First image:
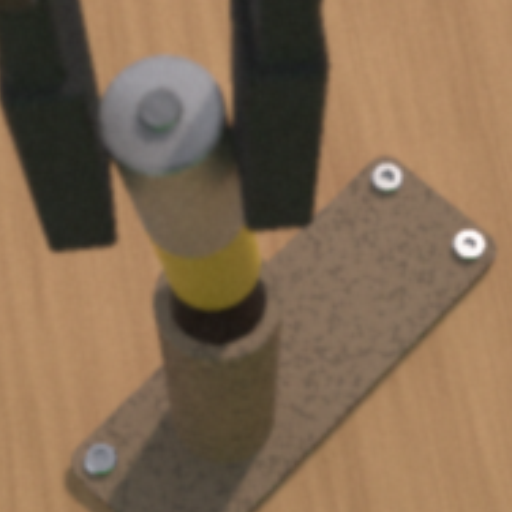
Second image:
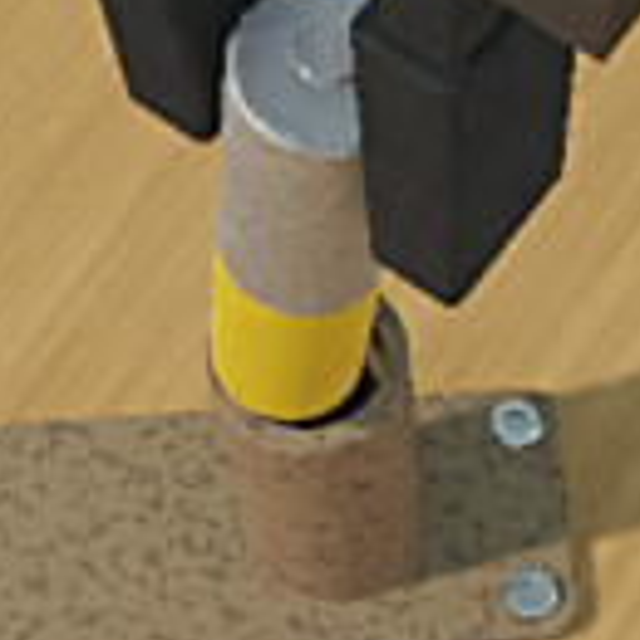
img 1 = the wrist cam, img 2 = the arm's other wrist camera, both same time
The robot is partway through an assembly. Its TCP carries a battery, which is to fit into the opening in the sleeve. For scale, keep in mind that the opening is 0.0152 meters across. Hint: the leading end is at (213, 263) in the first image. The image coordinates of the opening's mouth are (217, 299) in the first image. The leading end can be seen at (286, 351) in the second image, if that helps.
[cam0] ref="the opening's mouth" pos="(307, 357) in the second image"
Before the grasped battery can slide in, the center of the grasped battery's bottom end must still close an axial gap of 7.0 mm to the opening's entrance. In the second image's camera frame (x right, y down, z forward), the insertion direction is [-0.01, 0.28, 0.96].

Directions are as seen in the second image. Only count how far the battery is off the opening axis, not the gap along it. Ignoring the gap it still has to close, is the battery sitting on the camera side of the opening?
Yes
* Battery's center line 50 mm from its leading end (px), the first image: (161, 113)
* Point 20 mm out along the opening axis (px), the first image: (214, 240)
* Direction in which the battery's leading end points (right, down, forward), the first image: [0.08, 0.17, 0.98]
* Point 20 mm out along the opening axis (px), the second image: (291, 270)
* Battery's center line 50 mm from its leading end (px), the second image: (328, 63)
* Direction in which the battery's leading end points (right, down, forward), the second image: [-0.15, 0.30, 0.94]
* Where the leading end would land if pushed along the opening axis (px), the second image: (292, 379)
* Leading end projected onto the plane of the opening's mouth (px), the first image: (214, 283)
